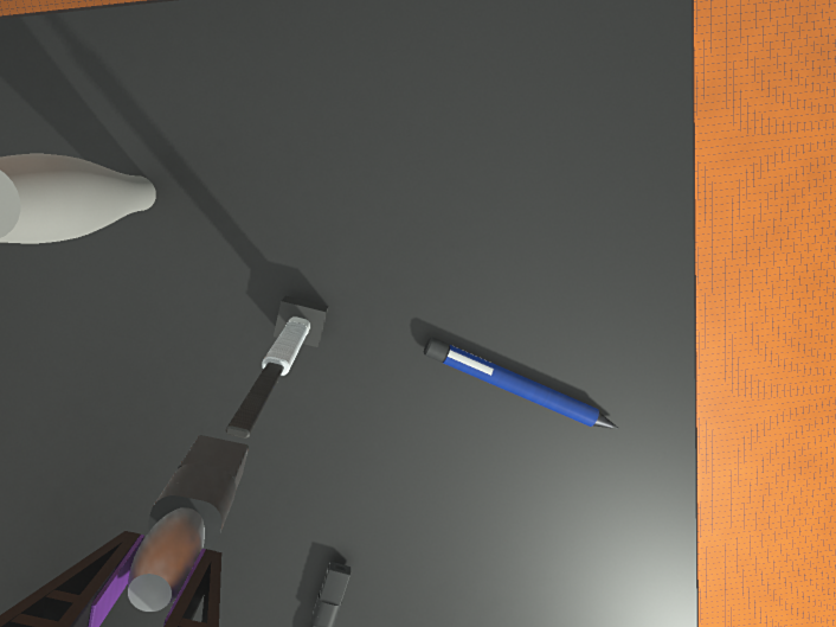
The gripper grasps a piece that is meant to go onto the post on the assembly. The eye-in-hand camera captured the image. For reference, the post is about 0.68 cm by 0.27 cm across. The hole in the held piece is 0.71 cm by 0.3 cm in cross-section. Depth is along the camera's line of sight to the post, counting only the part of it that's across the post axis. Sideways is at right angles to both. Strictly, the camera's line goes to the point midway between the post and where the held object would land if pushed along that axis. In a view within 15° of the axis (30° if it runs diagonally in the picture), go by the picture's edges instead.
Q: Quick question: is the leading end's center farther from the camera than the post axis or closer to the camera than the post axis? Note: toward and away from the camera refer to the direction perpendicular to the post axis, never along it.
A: closer
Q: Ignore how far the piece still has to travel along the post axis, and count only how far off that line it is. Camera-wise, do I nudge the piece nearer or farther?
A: farther
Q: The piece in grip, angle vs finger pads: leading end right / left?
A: left
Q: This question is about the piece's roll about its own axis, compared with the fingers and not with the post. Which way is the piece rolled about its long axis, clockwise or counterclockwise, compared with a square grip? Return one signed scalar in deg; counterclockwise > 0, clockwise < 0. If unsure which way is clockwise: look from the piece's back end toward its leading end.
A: +0.1
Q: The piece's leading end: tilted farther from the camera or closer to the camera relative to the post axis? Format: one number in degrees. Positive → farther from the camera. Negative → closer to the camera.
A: +2.8
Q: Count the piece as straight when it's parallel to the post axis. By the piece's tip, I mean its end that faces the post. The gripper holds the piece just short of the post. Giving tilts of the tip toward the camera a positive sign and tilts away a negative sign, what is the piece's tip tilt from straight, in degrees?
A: -2.8°
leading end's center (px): (220, 454)
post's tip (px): (237, 432)
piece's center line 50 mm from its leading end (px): (164, 564)
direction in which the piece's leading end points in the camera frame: [-0.07, -0.19, 0.98]
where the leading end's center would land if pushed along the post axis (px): (240, 420)
